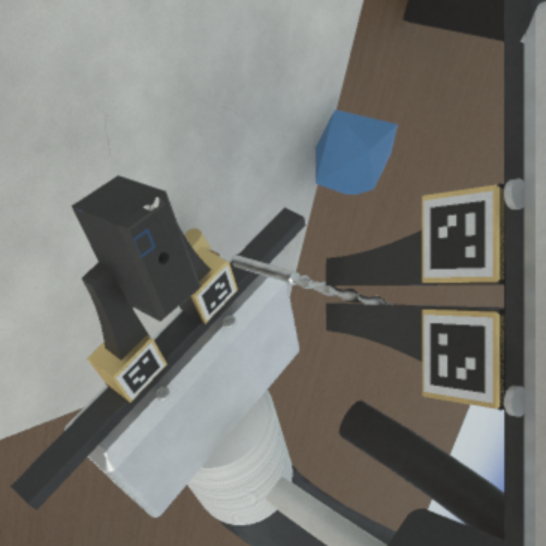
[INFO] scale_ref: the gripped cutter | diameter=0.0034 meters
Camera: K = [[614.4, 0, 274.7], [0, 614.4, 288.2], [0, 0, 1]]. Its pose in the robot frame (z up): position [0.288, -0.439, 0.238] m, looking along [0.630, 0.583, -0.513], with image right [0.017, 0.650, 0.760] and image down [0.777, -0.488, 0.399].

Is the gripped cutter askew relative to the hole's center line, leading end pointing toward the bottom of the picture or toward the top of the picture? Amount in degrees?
Down, 2.5°

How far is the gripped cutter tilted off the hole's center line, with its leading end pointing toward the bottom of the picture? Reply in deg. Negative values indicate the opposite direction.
2.5

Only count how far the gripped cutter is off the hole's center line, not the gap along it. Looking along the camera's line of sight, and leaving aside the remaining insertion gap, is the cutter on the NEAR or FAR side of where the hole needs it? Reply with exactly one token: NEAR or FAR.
FAR

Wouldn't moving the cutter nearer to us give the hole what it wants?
Yes

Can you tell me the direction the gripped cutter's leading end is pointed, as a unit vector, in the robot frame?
[0.32, 0.15, -0.94]

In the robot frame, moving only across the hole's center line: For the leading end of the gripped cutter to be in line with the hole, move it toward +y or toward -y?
-y

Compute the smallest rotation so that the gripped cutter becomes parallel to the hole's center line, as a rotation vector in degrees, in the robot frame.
[-9, 12, -1]

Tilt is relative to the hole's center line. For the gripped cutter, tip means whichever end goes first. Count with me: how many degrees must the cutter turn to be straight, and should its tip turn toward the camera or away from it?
14.5 degrees, toward the camera.

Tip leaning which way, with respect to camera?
Away from the camera.

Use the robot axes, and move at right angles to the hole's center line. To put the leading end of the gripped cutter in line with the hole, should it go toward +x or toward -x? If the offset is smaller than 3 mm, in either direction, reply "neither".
-x
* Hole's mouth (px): (163, 258)
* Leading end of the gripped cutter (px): (236, 261)
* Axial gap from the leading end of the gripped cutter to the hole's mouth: 2 mm
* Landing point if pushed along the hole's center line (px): (231, 259)
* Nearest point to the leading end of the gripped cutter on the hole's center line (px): (168, 260)
